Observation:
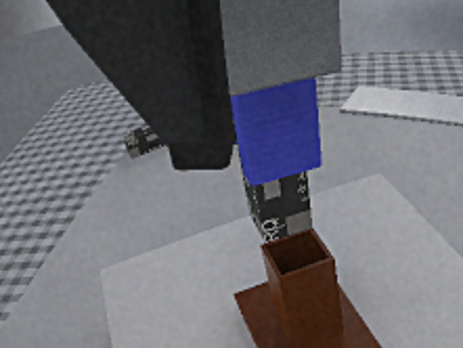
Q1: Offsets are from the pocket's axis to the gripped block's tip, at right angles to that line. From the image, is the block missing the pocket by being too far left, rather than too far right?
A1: Yes
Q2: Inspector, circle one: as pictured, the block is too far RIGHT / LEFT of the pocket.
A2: Left
